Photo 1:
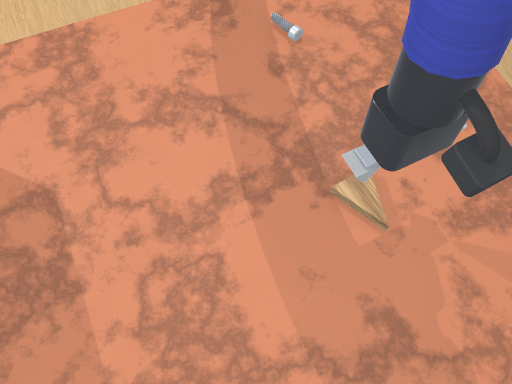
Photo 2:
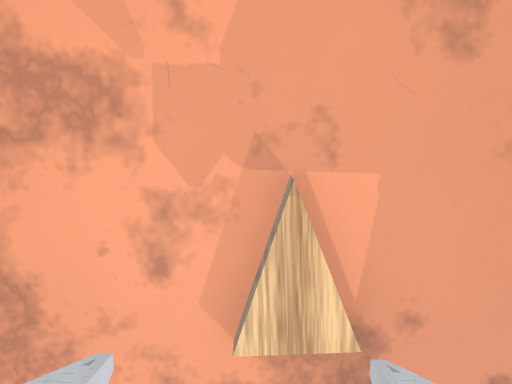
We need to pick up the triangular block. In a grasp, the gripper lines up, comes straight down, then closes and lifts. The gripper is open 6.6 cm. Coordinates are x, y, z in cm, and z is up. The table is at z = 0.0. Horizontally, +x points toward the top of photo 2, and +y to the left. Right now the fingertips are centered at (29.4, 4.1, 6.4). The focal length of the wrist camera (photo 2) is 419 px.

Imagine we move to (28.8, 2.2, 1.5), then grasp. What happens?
A finger catches its edge, and pushes it aside.

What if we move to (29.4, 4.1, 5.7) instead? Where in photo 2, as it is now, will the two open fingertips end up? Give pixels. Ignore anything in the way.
(121, 347) and (363, 352)

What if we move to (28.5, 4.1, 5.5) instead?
(125, 372) and (359, 377)
